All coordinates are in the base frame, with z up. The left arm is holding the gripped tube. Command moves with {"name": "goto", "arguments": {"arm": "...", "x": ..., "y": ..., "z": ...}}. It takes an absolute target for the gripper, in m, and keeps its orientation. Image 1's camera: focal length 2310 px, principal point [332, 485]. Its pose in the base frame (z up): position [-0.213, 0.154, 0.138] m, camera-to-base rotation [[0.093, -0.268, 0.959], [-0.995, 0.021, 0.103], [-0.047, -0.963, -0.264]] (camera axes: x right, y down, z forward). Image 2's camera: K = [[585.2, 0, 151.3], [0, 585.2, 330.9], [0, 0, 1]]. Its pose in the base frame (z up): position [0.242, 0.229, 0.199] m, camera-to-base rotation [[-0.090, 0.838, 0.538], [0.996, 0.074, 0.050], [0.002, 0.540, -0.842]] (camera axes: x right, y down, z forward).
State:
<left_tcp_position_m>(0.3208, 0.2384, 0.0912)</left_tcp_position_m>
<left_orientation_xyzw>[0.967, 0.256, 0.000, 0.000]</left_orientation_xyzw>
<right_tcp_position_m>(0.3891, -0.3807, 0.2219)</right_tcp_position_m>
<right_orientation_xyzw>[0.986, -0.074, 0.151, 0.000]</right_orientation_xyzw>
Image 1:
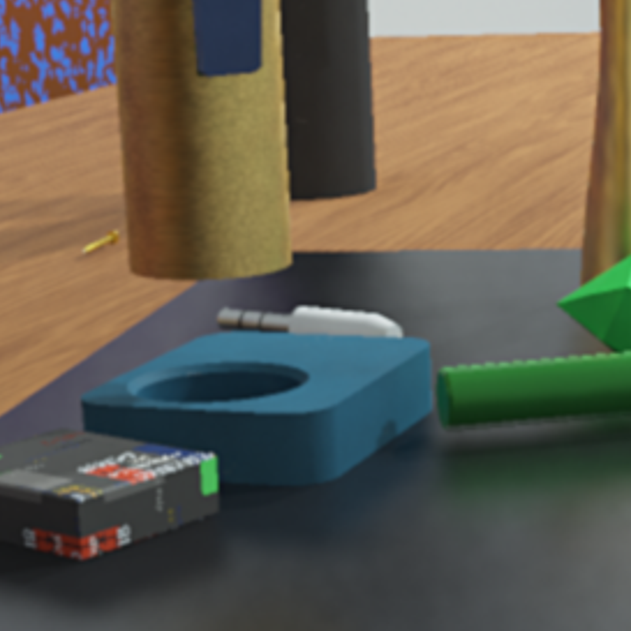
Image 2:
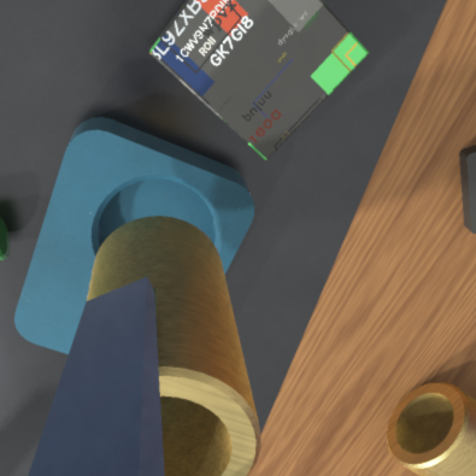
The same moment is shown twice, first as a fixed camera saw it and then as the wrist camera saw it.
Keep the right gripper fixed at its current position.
{"name": "goto", "arguments": {"arm": "right", "x": 0.3891, "y": -0.3807, "z": 0.2219}}
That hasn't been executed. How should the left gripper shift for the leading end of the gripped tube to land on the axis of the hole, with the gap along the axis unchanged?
{"name": "goto", "arguments": {"arm": "left", "x": 0.3209, "y": 0.2383, "z": 0.0912}}
